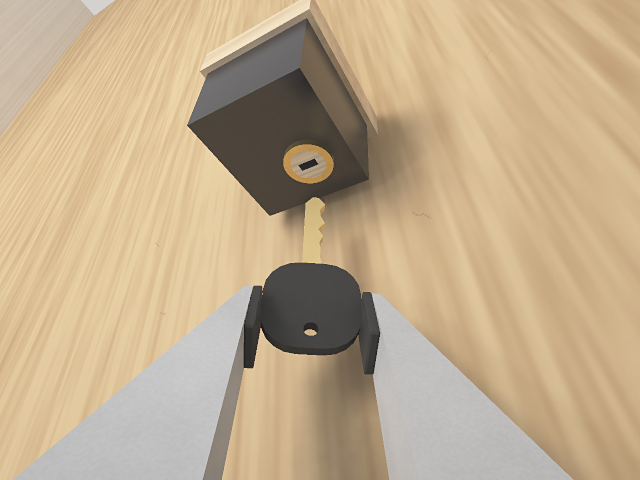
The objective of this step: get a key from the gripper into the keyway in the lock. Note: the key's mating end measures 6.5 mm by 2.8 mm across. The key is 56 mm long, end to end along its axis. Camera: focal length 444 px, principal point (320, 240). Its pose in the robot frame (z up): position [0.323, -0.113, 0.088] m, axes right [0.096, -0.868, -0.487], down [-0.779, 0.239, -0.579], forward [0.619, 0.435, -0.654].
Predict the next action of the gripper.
Roll the key 33.5° counterclockwise, as seen from its tail end. Move the key 3 mm left and 4 mm towards the camera. Then push it straight in.
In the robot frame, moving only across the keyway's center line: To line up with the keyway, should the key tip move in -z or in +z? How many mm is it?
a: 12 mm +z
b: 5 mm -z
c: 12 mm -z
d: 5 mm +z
d
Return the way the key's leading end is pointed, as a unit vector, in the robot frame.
[1.00, 0.09, -0.01]
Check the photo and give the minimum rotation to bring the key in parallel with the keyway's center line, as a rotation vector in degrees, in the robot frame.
[0, 0, -2]
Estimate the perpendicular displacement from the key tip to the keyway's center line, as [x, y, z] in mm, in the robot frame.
[0.0, 0.7, 5.2]
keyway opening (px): (308, 164)
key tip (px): (315, 200)
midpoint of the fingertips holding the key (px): (311, 307)
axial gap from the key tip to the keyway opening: 14 mm
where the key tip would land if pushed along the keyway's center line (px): (317, 174)
